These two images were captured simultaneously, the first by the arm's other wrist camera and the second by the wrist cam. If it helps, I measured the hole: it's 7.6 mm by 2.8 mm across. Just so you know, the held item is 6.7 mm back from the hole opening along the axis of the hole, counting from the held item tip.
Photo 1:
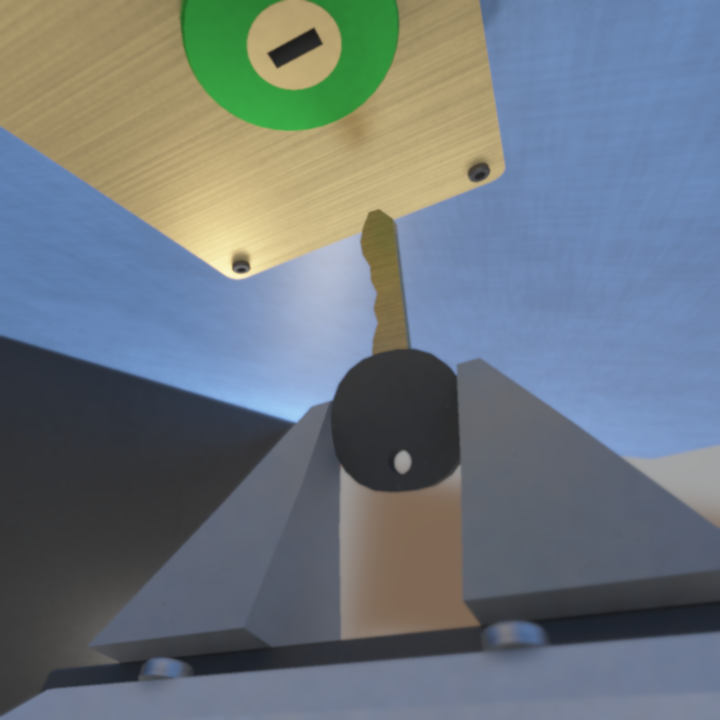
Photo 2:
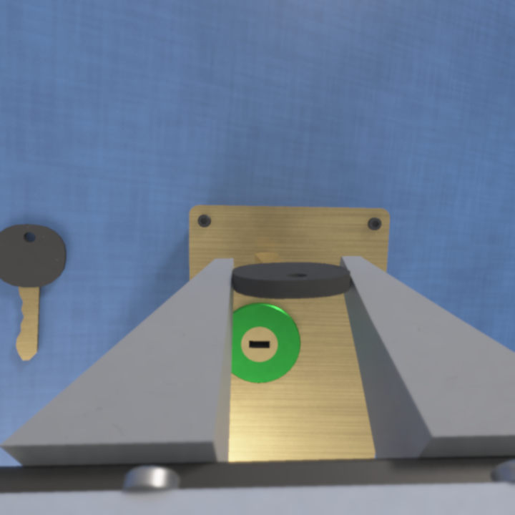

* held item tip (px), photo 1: (376, 213)
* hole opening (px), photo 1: (295, 48)
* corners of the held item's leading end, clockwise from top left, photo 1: (368, 212), (378, 208), (383, 214), (373, 218)
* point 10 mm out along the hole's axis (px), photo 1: (304, 101)
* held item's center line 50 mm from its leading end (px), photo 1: (403, 470)
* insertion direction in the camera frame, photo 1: [-0.18, -0.93, 0.33]
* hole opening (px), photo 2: (259, 344)
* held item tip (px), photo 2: (264, 256)
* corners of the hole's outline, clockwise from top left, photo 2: (249, 340), (269, 340), (269, 348), (248, 348)
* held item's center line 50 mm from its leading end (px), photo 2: (298, 285)
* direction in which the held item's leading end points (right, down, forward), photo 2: [-0.11, -0.11, 0.99]
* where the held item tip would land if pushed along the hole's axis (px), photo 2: (264, 253)
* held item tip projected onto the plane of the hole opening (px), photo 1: (369, 186)
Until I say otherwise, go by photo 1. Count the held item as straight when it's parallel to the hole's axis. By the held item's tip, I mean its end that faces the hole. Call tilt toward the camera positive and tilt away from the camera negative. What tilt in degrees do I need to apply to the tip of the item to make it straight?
-2.1°
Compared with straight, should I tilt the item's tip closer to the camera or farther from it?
Farther from the camera.
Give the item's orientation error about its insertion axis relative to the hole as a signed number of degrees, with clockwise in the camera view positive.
-2.0°
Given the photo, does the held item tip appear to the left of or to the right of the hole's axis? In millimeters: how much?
right, 7.4 mm
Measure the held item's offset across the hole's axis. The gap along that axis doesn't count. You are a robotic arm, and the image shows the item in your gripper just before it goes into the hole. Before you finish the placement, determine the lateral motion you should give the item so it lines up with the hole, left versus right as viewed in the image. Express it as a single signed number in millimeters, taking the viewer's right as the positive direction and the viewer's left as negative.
-7.4 mm
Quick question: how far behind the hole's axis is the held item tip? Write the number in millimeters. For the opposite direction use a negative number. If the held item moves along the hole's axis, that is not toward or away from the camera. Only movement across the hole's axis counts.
32.3
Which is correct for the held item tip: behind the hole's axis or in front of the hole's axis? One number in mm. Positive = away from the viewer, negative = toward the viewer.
32.3
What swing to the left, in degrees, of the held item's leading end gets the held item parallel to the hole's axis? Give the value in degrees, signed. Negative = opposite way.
5.7
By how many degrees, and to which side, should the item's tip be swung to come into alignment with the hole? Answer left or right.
5.7 degrees, left
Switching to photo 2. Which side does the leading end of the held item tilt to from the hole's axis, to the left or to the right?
left
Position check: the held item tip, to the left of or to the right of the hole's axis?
right
